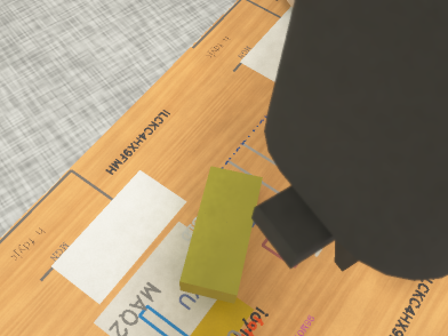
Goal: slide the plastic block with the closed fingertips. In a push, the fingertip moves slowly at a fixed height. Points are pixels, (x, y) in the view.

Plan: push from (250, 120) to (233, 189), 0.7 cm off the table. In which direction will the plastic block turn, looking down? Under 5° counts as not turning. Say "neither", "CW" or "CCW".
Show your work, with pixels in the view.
In the view, it goes mostly down.
The center of mass is at (222, 232).
The push's line passes through the center of mass.
Pushing down, through the center of mass, slides it with almost no turn.
Answer: neither
